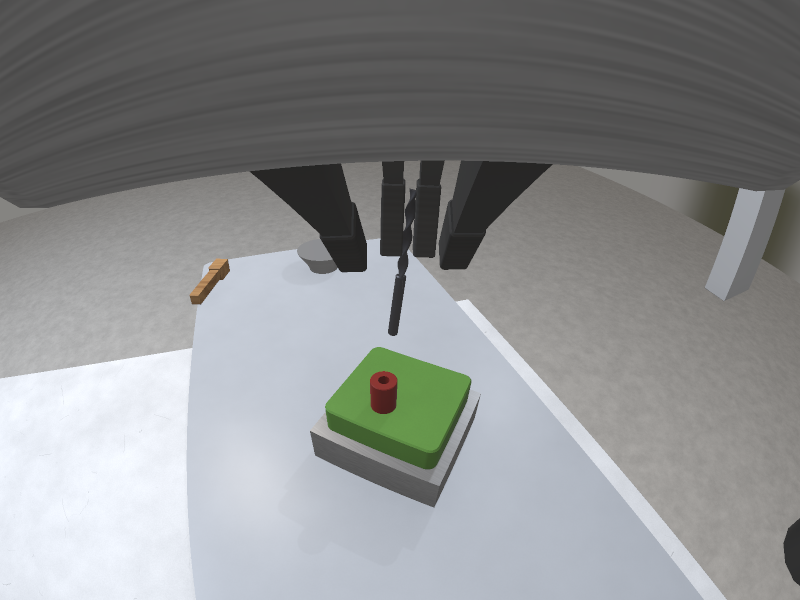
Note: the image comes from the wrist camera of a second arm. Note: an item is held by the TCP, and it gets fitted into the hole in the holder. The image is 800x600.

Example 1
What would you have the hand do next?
Tilt the item's back end 5° left and 3° to the near side, pivoting on its lower end. Move the item 3.9 mm left and 2.5 mm to the far side. Then guide it straight in.
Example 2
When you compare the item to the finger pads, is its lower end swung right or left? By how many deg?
Left, 5°
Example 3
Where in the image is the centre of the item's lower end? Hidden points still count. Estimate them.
(392, 333)
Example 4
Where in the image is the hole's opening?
(383, 380)
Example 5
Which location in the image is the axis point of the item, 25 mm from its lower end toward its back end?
(399, 289)
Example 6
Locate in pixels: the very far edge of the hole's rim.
(383, 376)
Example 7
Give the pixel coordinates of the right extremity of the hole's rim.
(389, 380)
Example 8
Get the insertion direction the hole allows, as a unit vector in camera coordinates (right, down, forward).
[-0.05, 0.85, 0.53]
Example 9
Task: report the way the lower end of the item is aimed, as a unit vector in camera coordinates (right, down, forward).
[-0.14, 0.87, 0.48]
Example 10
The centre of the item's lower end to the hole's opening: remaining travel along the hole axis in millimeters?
34.6 mm
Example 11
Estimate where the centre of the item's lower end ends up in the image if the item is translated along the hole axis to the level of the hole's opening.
(390, 383)
